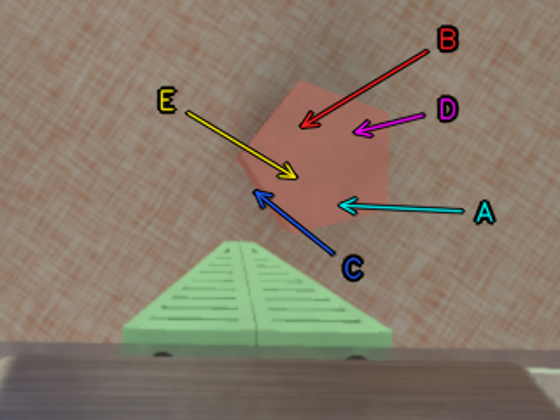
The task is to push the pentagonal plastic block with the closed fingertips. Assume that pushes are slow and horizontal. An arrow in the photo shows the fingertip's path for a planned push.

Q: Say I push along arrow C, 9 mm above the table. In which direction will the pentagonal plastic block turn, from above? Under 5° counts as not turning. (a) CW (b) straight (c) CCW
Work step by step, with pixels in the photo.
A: The push goes from (332, 253) to (256, 192).
In the photo, it goes mostly left.
The center of mass is at (313, 159).
The push's line passes below the center of mass.
Pushing left, below the center of mass, turns it clockwise.
Answer: a
